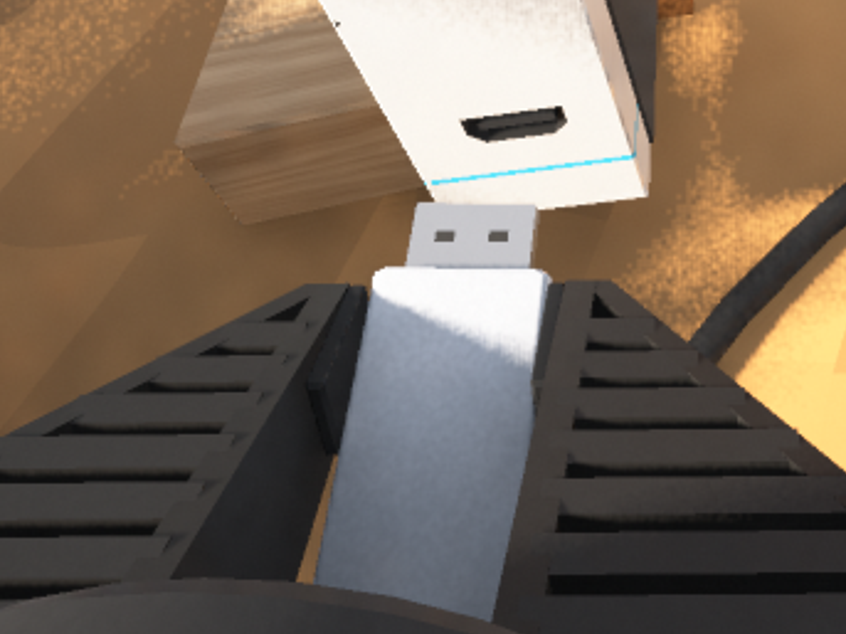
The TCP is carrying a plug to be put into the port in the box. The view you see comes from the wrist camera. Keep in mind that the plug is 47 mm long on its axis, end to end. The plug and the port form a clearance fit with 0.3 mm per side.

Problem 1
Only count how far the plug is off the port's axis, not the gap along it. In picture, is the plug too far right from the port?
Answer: No

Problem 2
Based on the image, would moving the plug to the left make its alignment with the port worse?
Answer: Yes

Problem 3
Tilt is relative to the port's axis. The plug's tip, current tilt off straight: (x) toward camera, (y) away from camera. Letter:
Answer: x

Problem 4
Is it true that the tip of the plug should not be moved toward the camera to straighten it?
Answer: Yes

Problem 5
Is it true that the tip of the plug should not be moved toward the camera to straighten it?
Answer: Yes

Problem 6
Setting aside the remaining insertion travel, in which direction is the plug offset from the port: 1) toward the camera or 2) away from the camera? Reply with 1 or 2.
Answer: 1

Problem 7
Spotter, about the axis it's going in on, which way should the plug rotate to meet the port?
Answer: Counterclockwise

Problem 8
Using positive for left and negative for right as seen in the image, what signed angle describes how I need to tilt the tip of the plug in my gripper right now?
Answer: -1.9°

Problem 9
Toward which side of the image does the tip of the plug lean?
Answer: Left

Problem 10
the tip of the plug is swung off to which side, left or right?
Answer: left
